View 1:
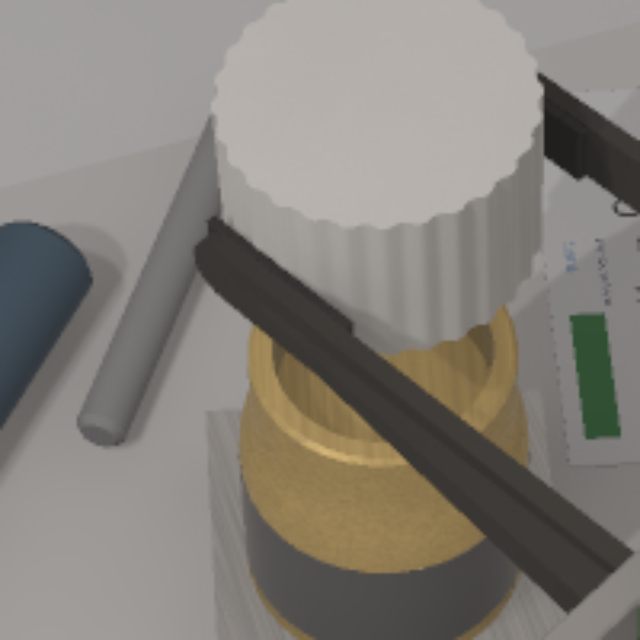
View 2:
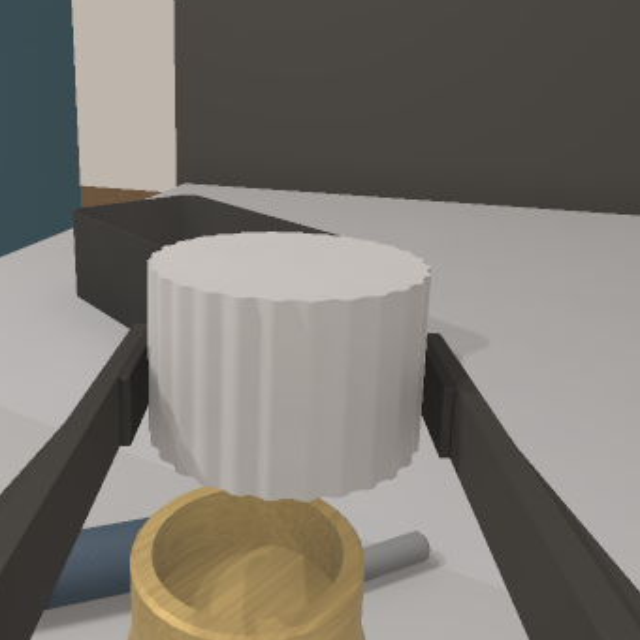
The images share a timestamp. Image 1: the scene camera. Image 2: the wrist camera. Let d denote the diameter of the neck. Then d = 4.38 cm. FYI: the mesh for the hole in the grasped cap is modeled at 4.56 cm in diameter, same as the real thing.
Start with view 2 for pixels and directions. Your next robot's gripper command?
Swing the grasped cap's rear end 2.4° toward the camera, pivoting on its bottom. Move the grasped cap 6.3 mm left and 5.5 mm toward the camera. Then push it straight on.
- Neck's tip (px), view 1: (382, 348)
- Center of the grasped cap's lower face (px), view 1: (384, 226)
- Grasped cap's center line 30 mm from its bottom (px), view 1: (377, 106)
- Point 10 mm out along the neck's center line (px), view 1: (382, 313)
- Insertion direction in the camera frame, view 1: [0.01, 0.58, 0.81]
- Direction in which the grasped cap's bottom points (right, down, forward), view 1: [0.03, 0.61, 0.79]
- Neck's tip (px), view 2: (247, 545)
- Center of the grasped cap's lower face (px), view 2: (283, 424)
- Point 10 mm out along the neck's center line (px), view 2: (248, 499)
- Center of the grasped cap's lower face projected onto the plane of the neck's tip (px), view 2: (281, 527)
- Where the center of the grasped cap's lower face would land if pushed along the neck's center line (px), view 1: (384, 306)
